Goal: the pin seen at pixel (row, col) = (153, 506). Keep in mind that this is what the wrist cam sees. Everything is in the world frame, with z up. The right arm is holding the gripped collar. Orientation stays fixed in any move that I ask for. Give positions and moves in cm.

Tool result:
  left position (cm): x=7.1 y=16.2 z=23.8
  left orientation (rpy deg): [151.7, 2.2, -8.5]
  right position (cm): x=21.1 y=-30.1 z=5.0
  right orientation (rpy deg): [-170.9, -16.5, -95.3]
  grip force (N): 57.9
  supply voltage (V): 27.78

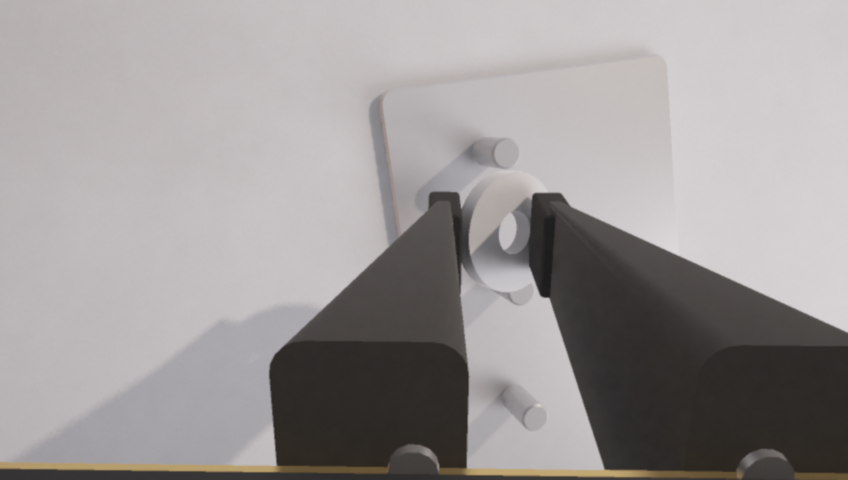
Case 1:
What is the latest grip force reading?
57.9 N

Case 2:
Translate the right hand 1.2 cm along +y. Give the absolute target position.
x=21.1 y=-28.9 z=5.0
